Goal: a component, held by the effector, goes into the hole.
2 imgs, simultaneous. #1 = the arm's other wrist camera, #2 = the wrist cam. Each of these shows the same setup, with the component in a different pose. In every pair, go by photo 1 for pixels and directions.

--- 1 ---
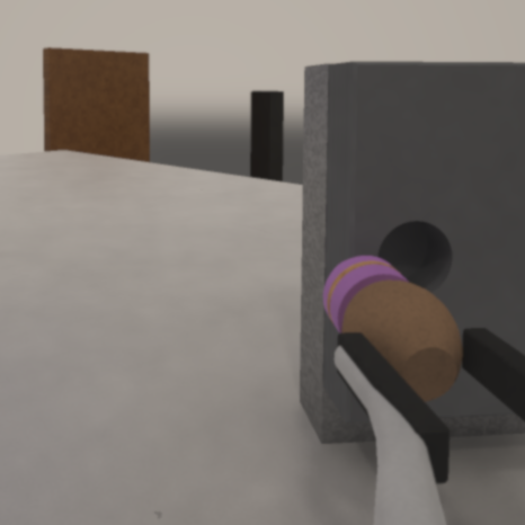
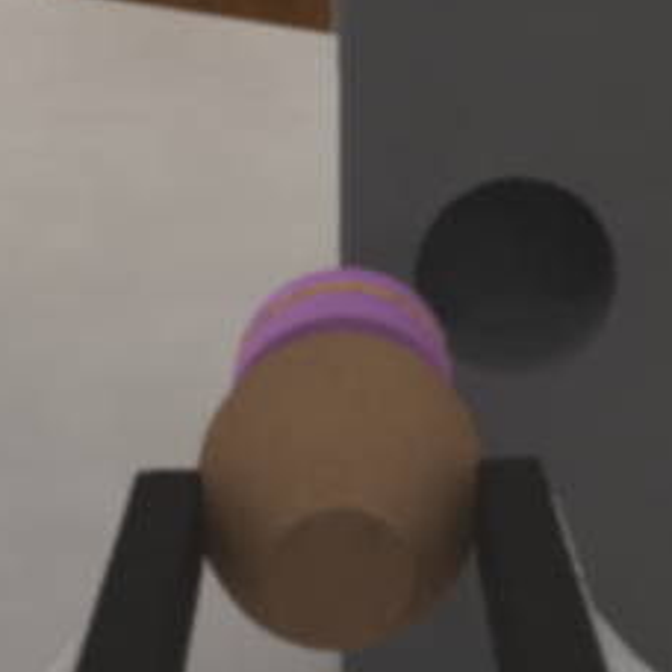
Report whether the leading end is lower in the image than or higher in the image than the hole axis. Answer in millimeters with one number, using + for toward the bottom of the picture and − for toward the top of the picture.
5
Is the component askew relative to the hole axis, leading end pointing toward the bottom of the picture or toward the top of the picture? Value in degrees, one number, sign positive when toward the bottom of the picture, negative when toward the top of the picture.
-5
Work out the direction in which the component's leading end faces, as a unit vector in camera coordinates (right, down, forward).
[-0.08, -0.16, 0.98]
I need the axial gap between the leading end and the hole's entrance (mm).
3 mm

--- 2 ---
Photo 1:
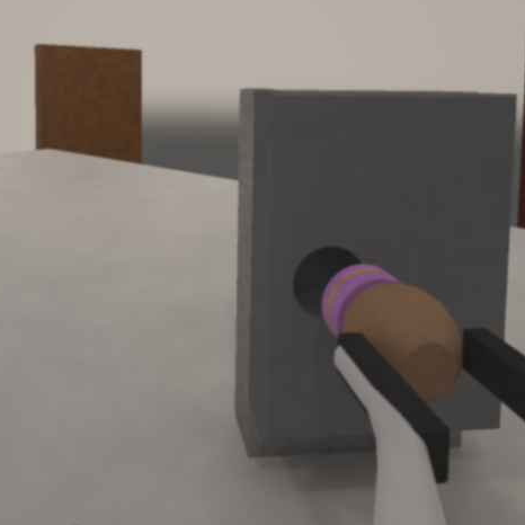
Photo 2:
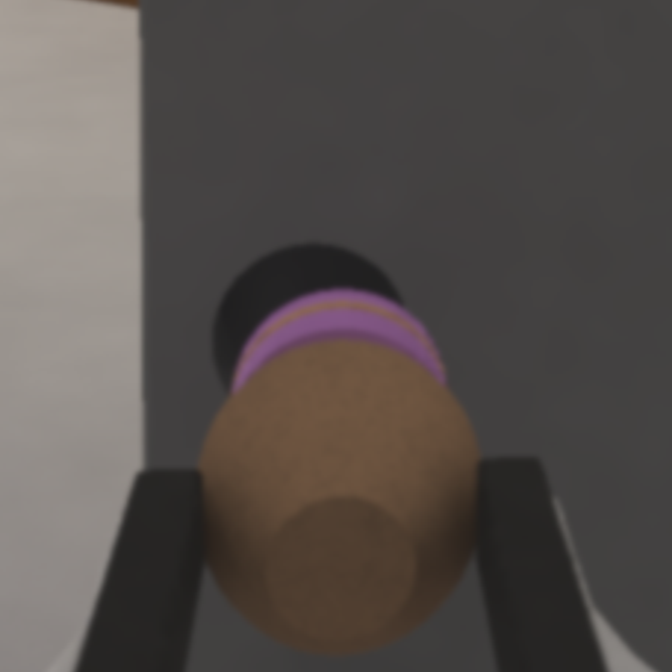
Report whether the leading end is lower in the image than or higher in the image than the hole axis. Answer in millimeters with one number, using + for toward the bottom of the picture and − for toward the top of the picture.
0
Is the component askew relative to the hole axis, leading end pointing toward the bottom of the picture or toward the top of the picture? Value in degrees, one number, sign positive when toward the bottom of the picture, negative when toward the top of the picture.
1
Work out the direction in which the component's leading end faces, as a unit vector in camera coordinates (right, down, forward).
[-0.09, -0.07, 0.99]
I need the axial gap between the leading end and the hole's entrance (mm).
10 mm

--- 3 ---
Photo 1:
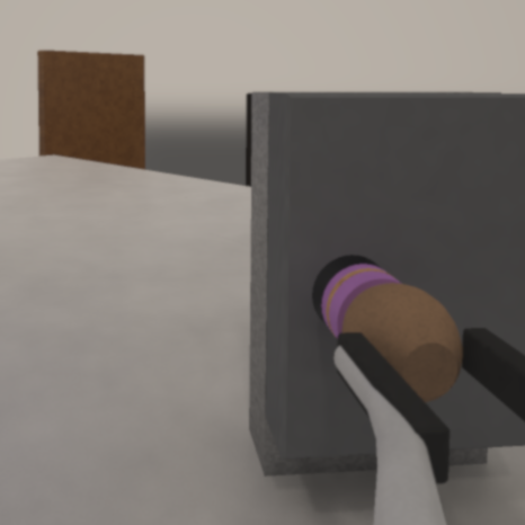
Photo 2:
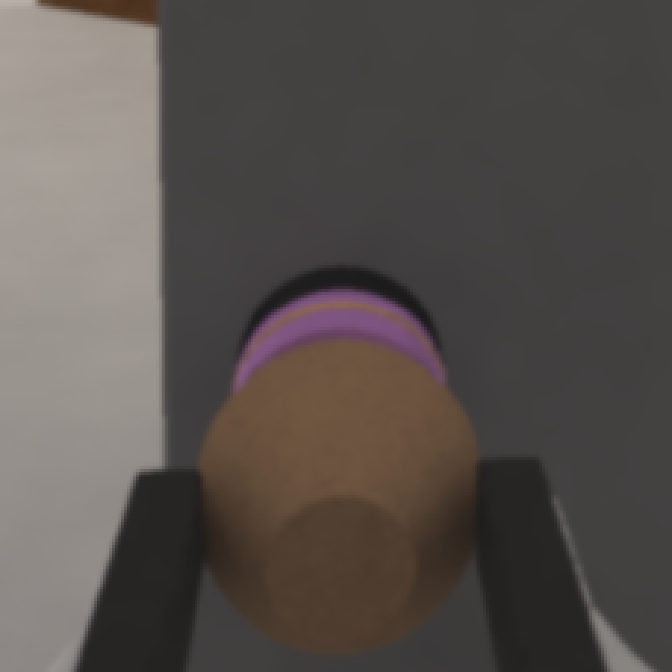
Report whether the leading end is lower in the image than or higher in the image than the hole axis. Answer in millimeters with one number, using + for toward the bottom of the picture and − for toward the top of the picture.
0
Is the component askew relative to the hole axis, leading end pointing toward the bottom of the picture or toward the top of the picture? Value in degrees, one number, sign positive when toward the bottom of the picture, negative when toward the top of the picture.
0
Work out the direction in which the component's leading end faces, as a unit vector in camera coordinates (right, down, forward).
[-0.09, -0.07, 0.99]
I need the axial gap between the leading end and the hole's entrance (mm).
2 mm

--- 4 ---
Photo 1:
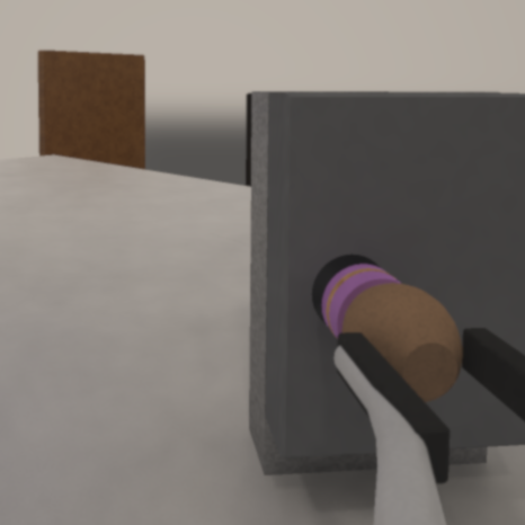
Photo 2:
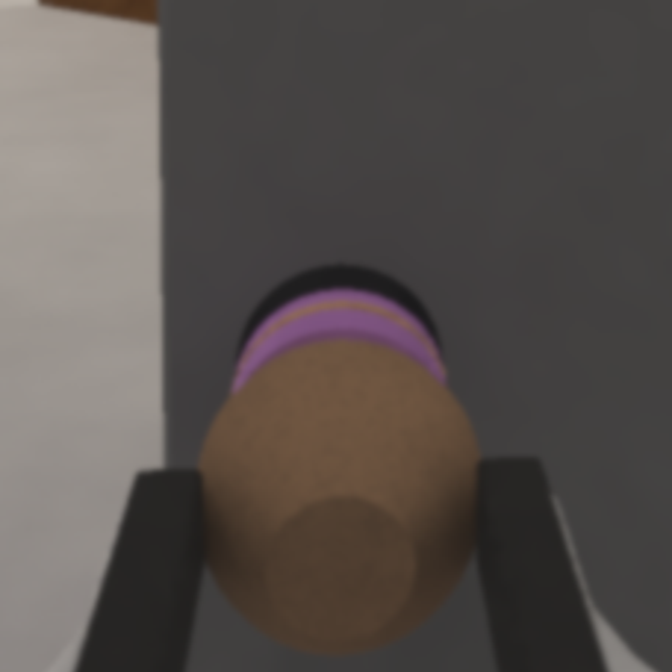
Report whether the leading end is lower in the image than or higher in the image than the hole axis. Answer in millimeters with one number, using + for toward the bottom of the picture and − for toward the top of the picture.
0
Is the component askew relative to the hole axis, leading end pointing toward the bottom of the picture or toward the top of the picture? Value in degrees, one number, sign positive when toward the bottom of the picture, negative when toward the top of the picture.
0
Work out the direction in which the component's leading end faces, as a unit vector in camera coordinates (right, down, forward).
[-0.09, -0.07, 0.99]
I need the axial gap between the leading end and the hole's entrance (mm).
2 mm
